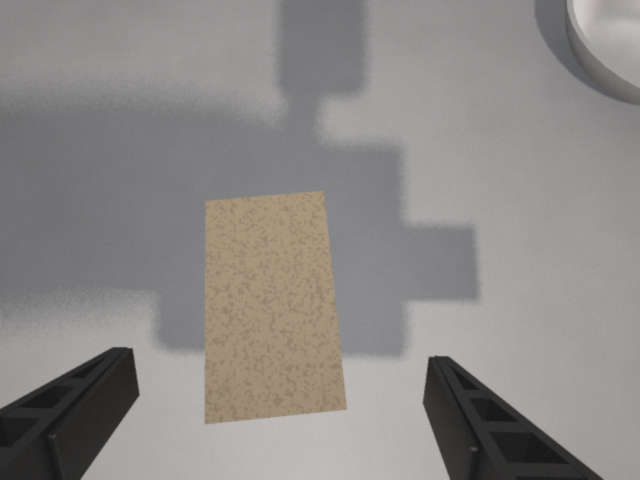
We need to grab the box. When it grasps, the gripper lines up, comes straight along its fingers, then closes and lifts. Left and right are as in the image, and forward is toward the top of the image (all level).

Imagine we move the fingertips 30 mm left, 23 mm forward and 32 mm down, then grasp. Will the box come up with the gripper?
No.

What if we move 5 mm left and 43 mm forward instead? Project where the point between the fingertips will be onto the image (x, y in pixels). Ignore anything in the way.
[270, 230]

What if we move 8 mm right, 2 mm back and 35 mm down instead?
[312, 376]

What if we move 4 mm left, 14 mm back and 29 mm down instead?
[277, 413]
